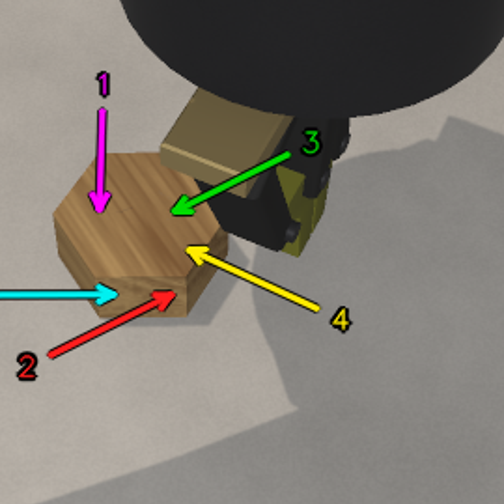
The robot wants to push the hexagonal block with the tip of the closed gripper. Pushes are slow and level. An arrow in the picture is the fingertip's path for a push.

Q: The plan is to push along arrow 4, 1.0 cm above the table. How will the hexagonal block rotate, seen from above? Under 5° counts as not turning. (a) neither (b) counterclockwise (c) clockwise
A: a
